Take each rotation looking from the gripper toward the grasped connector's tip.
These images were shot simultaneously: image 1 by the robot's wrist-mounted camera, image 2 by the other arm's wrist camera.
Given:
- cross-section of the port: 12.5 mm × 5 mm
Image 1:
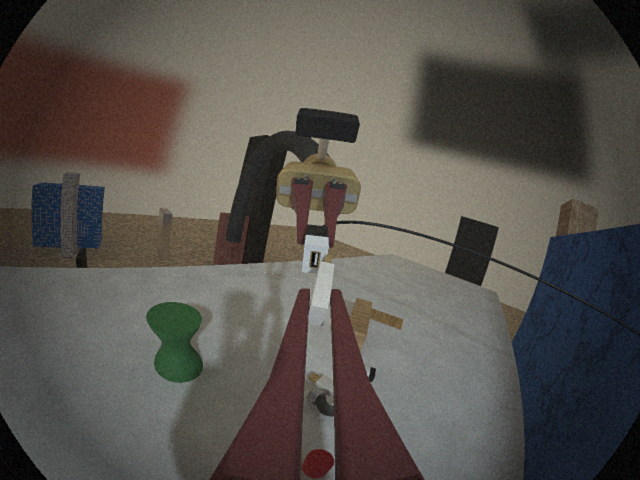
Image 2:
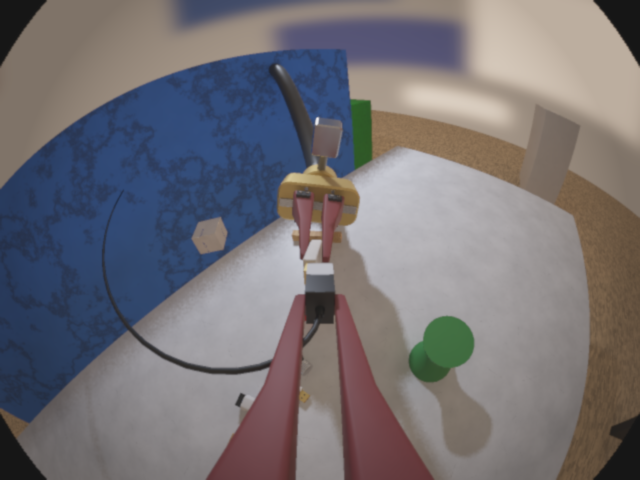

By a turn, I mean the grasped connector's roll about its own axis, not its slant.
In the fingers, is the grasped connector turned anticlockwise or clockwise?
Clockwise
